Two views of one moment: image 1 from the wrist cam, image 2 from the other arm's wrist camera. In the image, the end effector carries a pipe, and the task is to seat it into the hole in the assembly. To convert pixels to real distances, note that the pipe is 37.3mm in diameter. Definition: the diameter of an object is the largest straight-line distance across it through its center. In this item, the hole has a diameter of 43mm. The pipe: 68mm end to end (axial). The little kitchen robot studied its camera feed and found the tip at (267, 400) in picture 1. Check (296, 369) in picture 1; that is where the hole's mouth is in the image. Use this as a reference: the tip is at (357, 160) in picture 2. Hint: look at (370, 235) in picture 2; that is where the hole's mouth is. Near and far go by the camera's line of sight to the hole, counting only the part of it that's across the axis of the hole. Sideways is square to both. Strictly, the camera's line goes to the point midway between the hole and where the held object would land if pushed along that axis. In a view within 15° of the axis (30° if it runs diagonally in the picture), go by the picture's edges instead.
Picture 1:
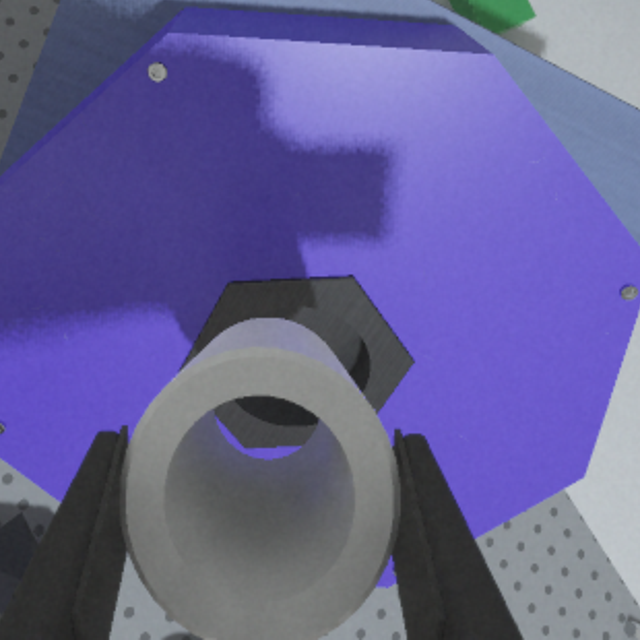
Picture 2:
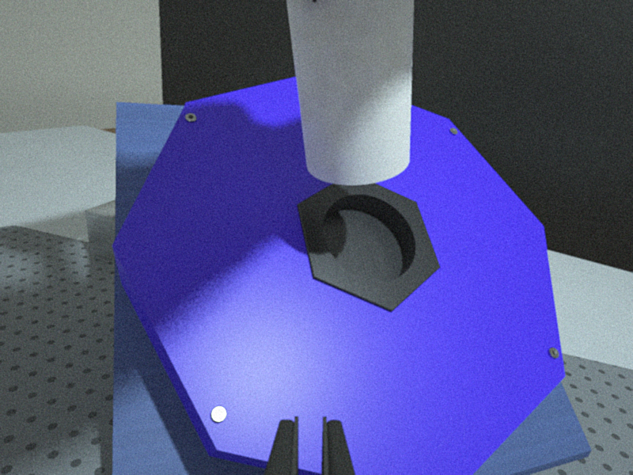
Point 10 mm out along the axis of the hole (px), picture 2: (379, 223)
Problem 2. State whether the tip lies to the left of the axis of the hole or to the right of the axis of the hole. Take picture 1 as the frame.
Left
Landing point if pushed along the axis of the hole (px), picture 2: (329, 209)
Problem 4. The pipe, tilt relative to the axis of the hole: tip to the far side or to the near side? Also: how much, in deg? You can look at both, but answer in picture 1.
Far side, 33 degrees
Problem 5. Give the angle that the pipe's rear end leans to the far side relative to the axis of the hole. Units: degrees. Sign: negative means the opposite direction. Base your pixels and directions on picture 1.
-33
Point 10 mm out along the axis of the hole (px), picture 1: (297, 394)
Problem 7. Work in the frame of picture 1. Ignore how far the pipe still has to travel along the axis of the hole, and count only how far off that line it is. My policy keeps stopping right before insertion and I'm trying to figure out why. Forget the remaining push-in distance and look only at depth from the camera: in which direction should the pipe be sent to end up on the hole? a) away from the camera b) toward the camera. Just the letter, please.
a
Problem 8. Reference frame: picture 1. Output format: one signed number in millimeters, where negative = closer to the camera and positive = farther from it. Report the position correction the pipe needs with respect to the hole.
20
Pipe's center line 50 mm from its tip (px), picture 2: (350, 7)
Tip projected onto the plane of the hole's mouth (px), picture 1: (267, 313)
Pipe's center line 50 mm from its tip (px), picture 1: (262, 459)
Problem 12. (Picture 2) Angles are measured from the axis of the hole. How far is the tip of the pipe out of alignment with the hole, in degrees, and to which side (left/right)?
31 degrees, right
